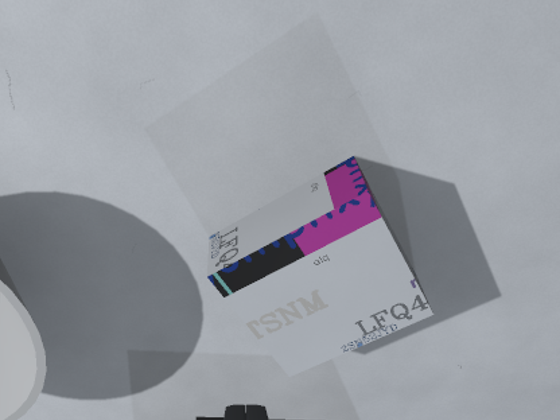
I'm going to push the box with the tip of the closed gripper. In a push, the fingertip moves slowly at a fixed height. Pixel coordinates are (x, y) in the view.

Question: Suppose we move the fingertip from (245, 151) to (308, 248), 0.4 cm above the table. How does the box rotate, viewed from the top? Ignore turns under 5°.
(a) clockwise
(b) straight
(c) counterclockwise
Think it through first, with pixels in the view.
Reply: In the view, it goes mostly down.
The center of mass is at (319, 274). Projected to the push's height, it's at (316, 261).
The push's line passes through the center of mass.
Pushing down, through the center of mass, slides it with almost no turn.
Answer: b
